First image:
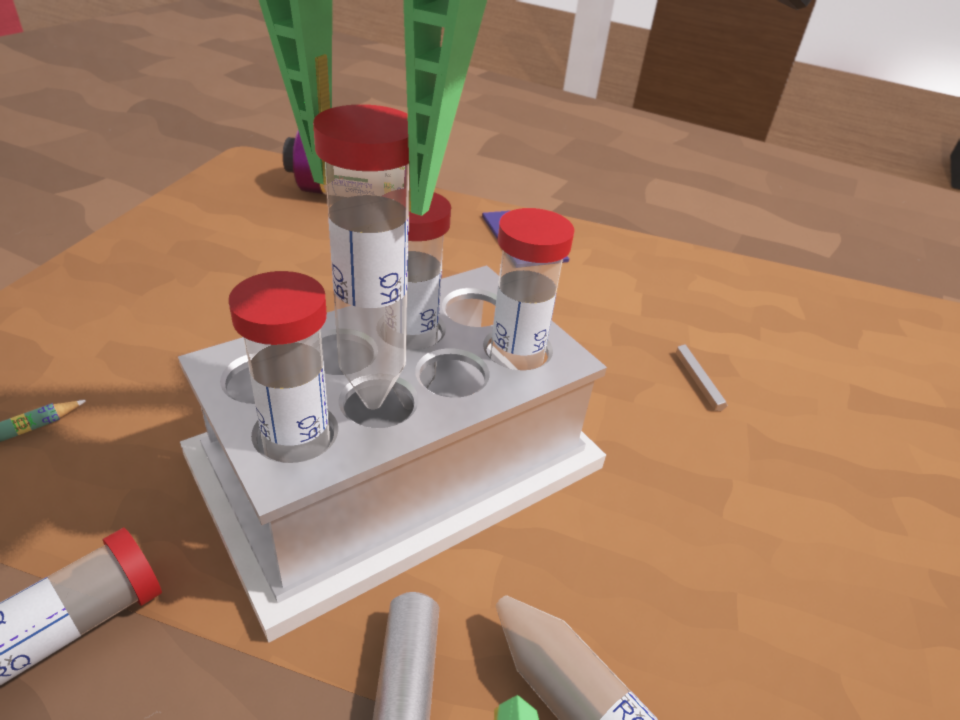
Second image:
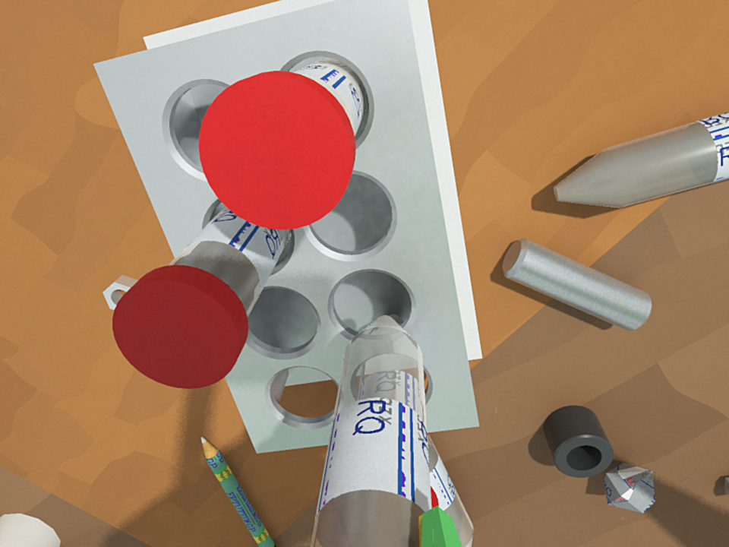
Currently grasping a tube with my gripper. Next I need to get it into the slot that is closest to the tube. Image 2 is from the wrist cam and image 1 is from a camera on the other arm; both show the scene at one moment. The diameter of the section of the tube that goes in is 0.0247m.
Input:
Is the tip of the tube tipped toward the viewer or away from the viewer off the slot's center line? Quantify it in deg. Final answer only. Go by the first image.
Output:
0 degrees

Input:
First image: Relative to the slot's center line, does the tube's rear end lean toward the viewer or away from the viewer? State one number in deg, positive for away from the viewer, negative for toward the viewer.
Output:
0

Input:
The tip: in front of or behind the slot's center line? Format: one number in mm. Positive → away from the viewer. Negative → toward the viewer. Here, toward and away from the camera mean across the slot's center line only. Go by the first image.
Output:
-6

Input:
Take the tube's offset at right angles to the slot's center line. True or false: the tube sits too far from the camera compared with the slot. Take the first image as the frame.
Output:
False

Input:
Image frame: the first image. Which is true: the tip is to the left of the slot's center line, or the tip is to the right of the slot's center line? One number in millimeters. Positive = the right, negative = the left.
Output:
-2

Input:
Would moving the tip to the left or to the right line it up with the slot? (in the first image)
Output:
Right

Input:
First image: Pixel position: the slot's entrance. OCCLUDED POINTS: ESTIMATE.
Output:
(378, 399)

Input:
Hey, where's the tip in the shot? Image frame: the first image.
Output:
(373, 403)

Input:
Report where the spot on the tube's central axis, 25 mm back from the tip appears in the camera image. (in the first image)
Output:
(372, 354)

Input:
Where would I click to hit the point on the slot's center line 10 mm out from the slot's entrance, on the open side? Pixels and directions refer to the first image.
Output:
(378, 381)

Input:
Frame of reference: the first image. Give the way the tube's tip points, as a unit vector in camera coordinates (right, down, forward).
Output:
[-0.08, 0.76, 0.64]

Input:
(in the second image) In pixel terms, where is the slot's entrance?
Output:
(371, 309)

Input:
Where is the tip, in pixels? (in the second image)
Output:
(385, 322)

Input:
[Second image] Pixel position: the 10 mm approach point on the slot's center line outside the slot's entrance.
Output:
(370, 323)

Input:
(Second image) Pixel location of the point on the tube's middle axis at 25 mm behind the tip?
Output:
(382, 365)

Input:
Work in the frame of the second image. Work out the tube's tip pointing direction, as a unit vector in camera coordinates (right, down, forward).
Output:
[0.07, -0.44, 0.90]

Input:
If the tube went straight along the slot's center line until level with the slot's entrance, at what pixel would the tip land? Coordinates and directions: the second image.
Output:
(385, 318)

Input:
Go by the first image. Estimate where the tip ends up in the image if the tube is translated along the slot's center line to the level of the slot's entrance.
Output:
(373, 409)
